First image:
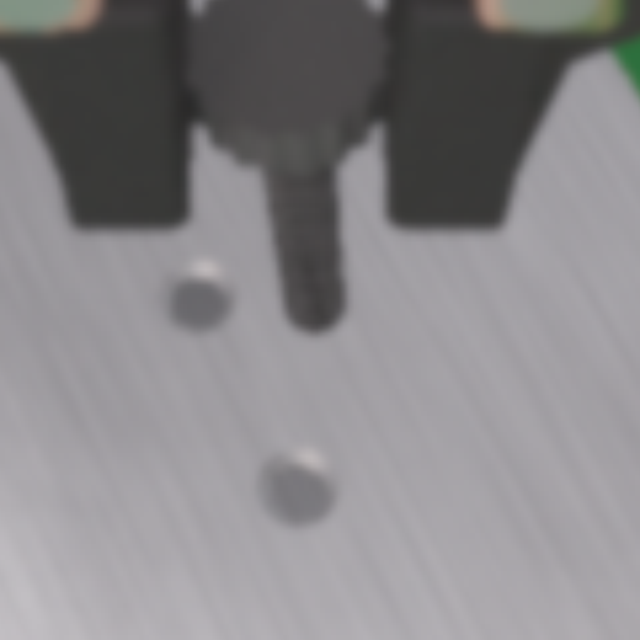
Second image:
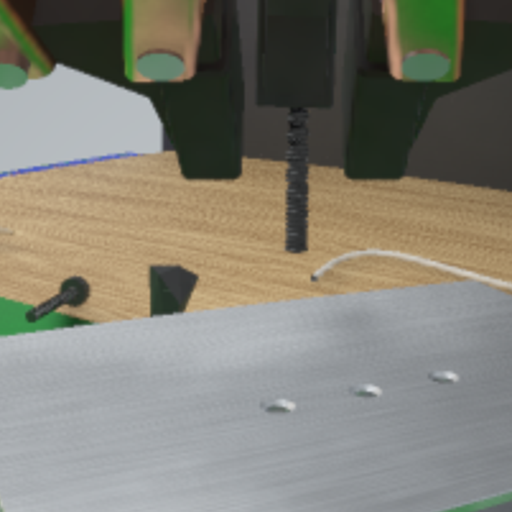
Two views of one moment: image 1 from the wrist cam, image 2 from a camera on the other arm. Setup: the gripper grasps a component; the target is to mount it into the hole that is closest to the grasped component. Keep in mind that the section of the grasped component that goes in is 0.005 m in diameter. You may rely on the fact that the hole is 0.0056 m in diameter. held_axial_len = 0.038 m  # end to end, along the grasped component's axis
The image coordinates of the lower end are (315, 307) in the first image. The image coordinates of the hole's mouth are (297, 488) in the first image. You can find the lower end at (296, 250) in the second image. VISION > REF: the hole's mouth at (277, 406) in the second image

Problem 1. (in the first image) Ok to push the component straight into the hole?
Not yet. Swing the component's rear end 3° to the right, pivoting on its lower end. Move the component 1.5 mm to the left and 3.1 mm toward the viewer. Then guide it straight in.
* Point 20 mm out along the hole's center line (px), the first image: (296, 412)
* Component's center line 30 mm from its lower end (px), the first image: (293, 112)
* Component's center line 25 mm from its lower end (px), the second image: (298, 125)
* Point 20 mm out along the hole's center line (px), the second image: (279, 317)
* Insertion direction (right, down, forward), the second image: [-0.03, 0.93, 0.37]
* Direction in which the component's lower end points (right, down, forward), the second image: [-0.01, 0.95, 0.32]
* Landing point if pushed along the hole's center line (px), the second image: (291, 409)
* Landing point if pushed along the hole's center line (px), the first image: (314, 457)
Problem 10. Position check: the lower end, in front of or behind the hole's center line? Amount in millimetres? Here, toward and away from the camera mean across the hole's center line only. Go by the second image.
In front, 1.5 mm
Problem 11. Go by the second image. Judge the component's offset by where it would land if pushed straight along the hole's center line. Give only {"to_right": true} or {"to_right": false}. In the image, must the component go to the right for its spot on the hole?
{"to_right": false}
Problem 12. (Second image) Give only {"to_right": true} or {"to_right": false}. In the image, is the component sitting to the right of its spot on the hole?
{"to_right": true}
